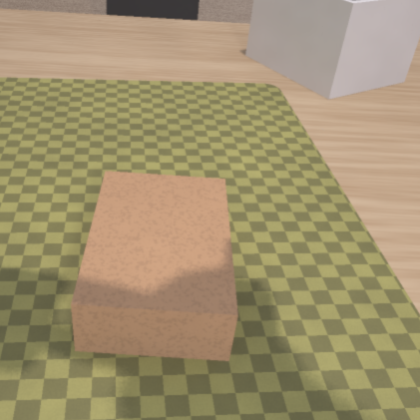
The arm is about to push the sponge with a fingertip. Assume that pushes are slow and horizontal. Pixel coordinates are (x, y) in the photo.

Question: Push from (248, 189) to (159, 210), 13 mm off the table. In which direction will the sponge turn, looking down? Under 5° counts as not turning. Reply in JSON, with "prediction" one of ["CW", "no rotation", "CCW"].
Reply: {"prediction": "CCW"}
